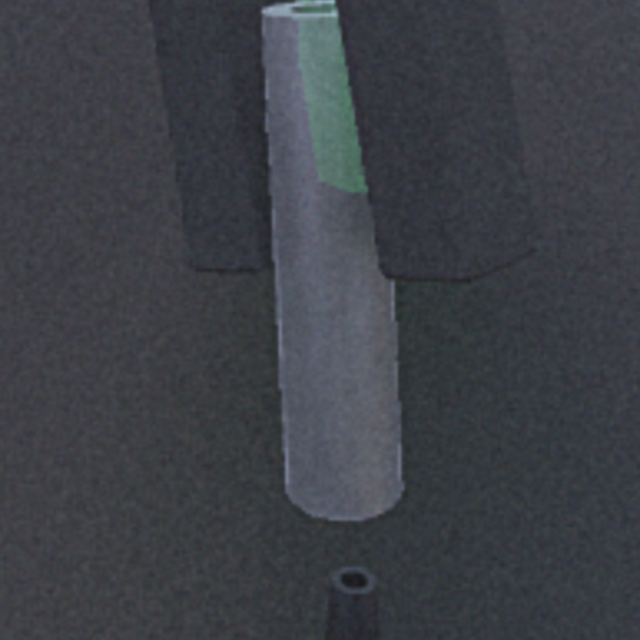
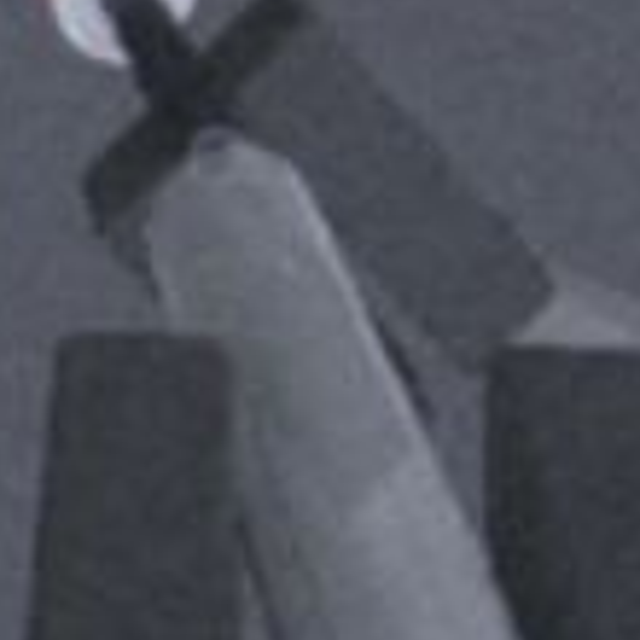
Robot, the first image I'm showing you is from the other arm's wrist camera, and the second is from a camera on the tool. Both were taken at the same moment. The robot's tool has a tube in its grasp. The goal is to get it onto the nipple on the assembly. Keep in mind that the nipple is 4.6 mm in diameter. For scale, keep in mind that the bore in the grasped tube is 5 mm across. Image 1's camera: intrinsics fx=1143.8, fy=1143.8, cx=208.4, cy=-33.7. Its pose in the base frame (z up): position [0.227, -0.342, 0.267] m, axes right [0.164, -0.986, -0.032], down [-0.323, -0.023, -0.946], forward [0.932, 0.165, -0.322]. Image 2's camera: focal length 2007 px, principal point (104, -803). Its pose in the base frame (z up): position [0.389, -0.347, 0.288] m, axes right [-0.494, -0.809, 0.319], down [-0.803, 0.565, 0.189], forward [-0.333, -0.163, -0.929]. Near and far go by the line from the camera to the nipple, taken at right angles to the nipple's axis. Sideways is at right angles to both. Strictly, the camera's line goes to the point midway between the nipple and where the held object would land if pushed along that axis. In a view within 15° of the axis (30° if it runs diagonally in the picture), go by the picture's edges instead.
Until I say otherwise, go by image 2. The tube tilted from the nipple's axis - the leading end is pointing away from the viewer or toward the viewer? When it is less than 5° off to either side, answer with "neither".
neither
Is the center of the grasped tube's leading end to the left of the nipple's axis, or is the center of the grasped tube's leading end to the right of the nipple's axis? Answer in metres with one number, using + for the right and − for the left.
-0.0010
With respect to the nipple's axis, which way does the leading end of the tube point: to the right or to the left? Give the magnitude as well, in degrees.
Right, 3°
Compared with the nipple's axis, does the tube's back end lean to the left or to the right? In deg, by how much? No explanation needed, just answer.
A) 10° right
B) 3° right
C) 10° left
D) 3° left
D
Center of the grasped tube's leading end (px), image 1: (344, 489)
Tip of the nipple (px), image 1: (353, 580)
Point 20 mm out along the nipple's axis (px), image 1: (358, 342)
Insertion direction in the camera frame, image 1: [-0.01, 1.00, 0.09]
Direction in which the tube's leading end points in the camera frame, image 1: [0.06, 0.99, 0.10]
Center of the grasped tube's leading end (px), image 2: (229, 224)
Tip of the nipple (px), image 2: (215, 158)
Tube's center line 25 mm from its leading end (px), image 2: (351, 534)
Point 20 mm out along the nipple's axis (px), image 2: (314, 343)
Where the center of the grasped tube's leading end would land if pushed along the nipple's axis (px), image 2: (198, 163)
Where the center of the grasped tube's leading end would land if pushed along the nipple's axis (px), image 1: (342, 575)
